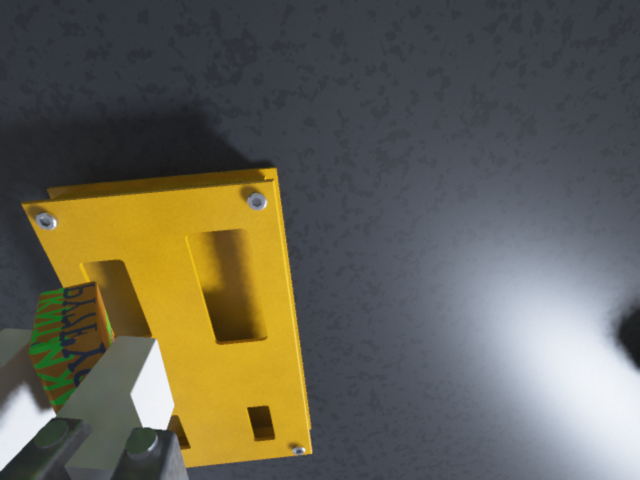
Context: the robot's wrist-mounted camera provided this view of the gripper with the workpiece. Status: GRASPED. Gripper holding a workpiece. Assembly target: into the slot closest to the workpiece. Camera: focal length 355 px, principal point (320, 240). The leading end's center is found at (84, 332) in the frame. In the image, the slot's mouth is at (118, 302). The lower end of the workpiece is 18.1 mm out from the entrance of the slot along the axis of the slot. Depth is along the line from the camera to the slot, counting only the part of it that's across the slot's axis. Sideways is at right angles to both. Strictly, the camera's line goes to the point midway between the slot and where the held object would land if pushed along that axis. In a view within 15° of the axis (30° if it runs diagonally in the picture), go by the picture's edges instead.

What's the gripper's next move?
Tilt the workpiece's tail end 19 degrees to the left and 19 degrees further from the camera, pivoting on its leading end. Twist it 5 degrees anticlockwise, as seen from its tail end. Shift the workpiece 2.6 mm to the right and 2.8 mm further from the camera. Then push it straight in.

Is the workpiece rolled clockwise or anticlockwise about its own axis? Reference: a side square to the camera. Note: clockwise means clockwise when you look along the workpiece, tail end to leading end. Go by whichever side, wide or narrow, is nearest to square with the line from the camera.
anticlockwise

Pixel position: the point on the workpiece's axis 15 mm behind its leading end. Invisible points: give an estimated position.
(85, 368)

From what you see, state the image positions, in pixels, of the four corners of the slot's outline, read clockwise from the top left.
(77, 263), (122, 258), (153, 337), (114, 341)

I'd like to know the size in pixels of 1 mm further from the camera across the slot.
2.4

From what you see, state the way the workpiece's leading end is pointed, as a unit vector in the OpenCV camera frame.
[-0.51, -0.38, 0.77]

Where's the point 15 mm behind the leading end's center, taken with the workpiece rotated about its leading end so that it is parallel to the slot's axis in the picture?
(51, 376)

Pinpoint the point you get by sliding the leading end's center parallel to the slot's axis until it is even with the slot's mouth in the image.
(114, 293)

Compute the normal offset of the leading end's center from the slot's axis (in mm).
3.9 mm
